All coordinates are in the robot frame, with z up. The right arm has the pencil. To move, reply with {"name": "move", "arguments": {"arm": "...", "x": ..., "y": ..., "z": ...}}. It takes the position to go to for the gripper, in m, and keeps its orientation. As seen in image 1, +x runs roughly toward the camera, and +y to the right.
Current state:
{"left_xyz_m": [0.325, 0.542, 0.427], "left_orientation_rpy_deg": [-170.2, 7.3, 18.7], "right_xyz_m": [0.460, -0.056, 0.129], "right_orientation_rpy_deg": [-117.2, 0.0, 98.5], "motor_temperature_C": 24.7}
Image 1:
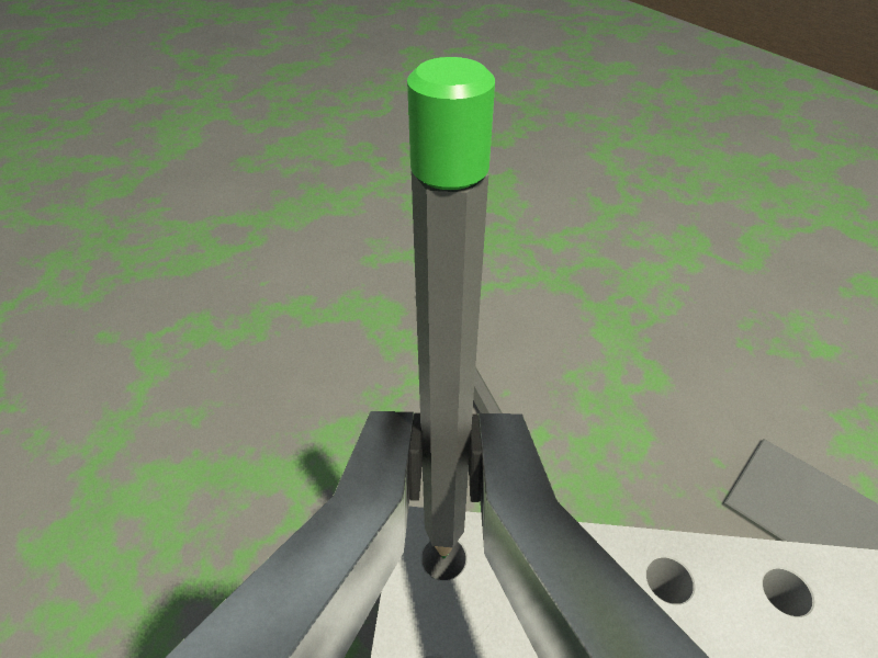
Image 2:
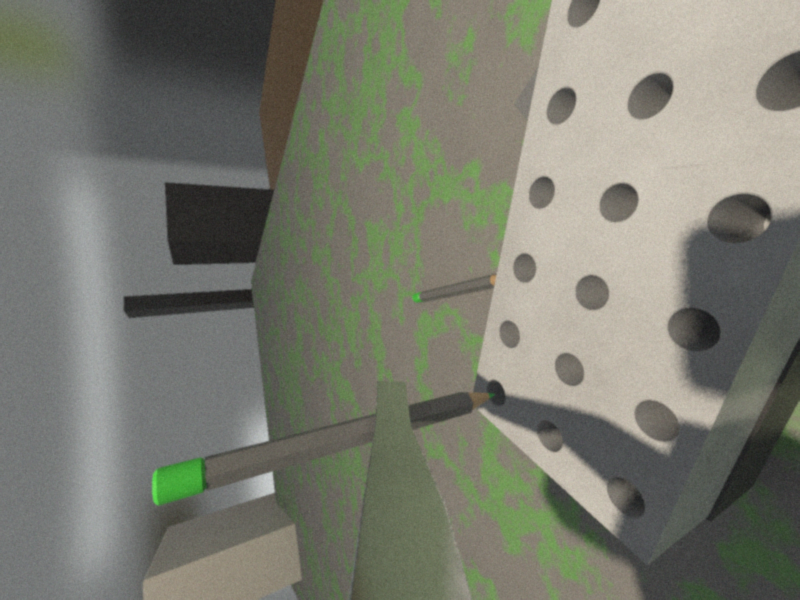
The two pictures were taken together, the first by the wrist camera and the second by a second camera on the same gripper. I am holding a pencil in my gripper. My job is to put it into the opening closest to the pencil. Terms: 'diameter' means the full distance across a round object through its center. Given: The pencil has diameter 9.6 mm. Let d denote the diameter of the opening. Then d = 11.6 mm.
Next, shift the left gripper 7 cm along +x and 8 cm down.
{"name": "move", "arguments": {"arm": "left", "x": 0.395, "y": 0.542, "z": 0.347}}
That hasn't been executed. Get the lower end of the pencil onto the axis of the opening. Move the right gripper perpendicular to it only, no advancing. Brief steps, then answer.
Now at [0.460, -0.056, 0.129]
Move by [-0.001, 0.000, 0.000]
x: 0.460 - 0.001 = 0.459
y: -0.056 + 0.000 = -0.056
z: 0.129 + 0.000 = 0.129
Final answer: {"name": "move", "arguments": {"arm": "right", "x": 0.459, "y": -0.056, "z": 0.129}}
